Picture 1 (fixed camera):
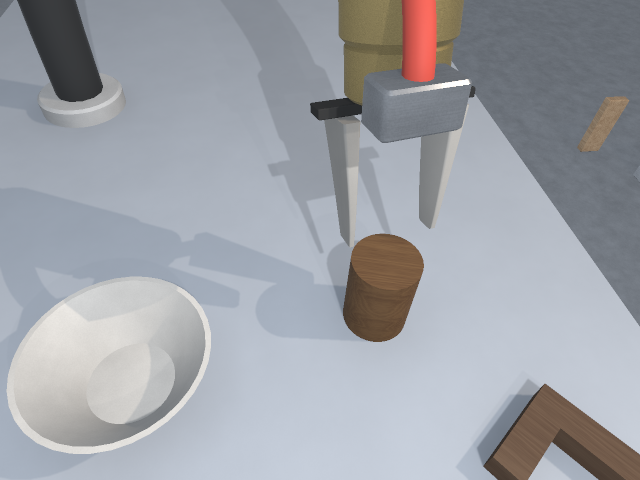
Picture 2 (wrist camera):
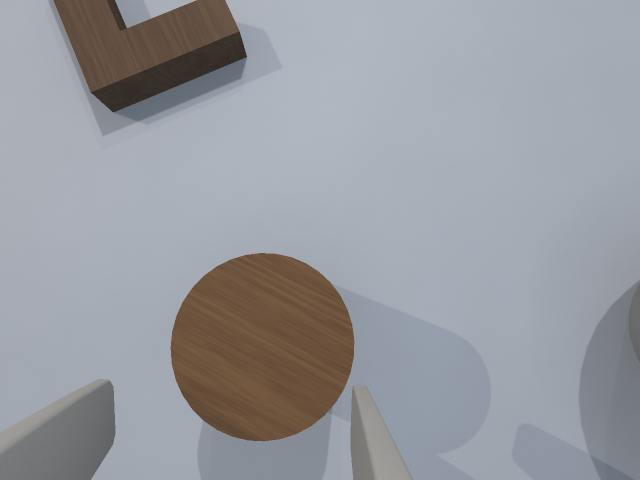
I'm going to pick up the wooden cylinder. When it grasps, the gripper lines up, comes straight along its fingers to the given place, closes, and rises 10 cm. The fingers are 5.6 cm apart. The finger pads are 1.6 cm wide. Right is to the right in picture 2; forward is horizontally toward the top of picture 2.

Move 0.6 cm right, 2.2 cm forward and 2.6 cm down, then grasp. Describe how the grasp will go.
It's held firmly, and lifts cleanly.

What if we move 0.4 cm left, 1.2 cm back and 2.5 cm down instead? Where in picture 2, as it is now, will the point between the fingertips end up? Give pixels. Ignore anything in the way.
(235, 432)
